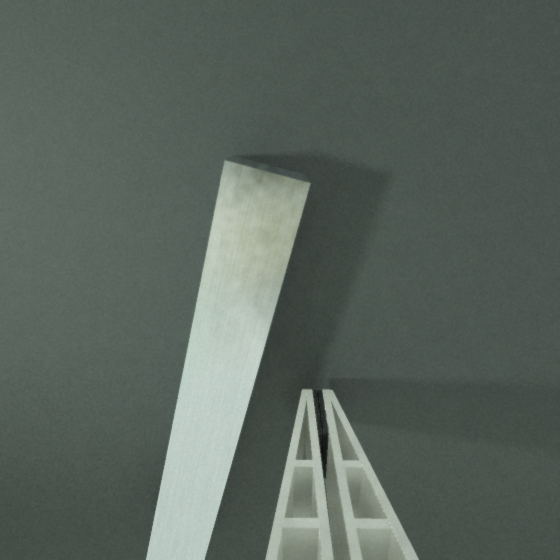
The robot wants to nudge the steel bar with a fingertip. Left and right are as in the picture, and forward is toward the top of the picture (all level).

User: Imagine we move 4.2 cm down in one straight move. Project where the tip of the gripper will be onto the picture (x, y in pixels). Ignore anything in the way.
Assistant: (307, 336)

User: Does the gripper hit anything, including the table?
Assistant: Yes.
